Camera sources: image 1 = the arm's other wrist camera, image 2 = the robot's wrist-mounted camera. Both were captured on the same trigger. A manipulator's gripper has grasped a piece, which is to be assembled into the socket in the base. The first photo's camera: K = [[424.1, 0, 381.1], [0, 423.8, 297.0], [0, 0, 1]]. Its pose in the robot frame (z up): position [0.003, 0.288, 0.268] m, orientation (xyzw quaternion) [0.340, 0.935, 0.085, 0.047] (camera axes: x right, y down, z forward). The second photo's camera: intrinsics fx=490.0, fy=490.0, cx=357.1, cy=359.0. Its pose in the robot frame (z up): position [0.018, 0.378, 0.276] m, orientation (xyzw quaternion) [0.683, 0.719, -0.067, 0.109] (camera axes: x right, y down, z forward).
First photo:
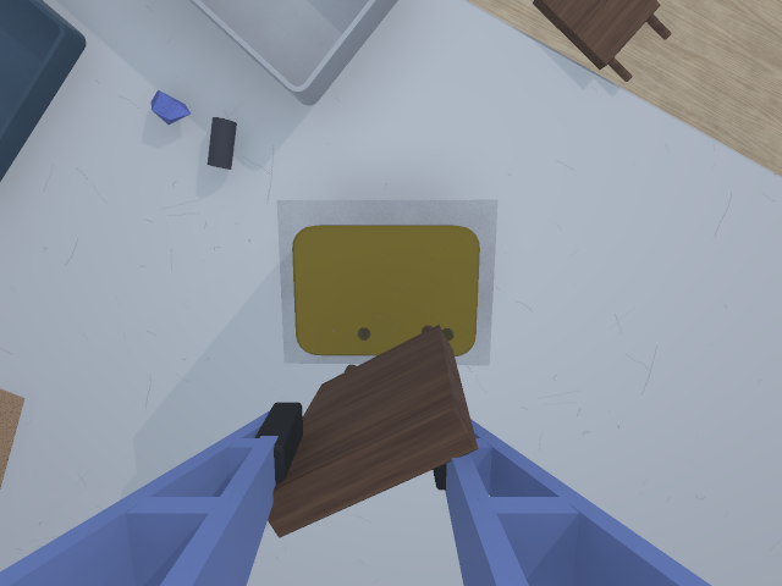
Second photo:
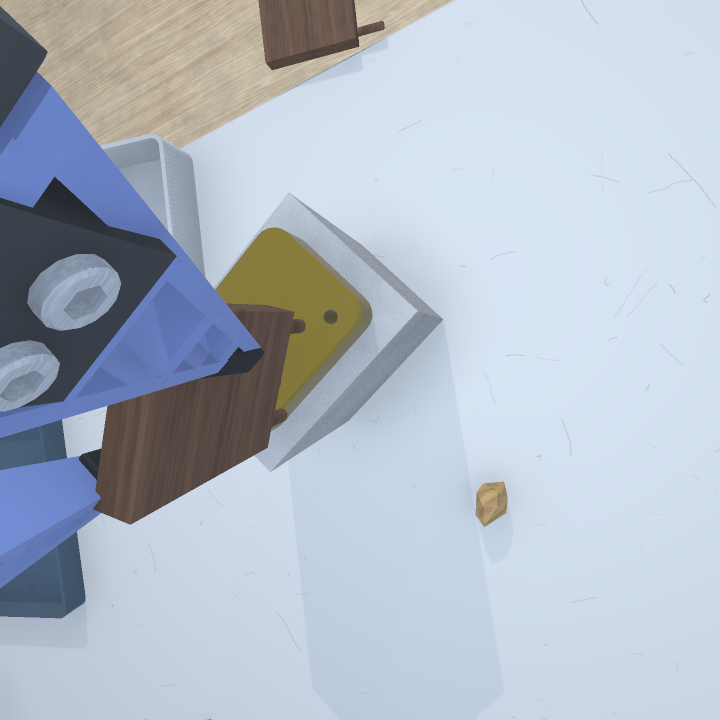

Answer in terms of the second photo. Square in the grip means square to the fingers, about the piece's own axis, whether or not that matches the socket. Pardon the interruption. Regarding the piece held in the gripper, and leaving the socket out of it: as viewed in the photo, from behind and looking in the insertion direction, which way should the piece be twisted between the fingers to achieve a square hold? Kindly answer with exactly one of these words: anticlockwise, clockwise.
clockwise

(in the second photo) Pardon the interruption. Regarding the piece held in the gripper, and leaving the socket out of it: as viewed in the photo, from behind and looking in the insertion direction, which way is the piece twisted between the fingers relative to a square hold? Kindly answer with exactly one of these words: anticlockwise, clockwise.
anticlockwise

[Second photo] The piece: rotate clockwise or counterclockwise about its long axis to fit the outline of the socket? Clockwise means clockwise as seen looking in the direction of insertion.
Clockwise

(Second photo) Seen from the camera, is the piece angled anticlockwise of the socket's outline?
Yes

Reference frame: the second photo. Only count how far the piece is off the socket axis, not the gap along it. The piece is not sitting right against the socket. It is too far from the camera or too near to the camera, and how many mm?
Too far from the camera, by 2 mm.

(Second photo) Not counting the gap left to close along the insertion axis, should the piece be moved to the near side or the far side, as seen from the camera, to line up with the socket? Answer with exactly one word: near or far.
near

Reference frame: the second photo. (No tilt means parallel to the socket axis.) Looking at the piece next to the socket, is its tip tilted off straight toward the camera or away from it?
Its tip is tilted off toward the camera.

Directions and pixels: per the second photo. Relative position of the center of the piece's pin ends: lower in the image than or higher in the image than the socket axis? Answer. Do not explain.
Lower

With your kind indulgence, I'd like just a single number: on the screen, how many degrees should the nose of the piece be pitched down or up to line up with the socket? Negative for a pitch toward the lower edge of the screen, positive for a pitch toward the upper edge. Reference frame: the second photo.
-2°

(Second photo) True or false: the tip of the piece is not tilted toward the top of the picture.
False

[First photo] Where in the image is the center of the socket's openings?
[405, 334]

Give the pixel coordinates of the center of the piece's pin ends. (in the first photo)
[389, 350]

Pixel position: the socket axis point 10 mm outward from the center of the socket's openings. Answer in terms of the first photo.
[406, 343]

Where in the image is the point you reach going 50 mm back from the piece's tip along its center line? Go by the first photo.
[373, 422]

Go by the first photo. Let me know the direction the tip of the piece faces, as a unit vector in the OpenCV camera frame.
[0.09, -0.18, 0.98]

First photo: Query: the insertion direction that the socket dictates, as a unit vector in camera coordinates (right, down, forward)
[0.03, -0.19, 0.98]

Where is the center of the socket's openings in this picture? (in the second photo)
[302, 349]

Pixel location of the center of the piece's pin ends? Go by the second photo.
[291, 371]

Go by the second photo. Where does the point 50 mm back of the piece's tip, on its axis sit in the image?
[192, 397]

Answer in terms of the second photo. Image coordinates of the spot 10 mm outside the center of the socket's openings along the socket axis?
[290, 351]

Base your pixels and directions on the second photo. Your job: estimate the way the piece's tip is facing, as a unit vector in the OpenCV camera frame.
[0.29, -0.09, 0.95]

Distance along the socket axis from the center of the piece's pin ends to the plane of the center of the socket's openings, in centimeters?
0.7 cm

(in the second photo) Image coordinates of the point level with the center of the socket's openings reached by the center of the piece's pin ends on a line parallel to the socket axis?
[299, 369]

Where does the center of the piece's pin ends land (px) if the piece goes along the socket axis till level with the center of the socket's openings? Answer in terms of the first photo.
[389, 344]
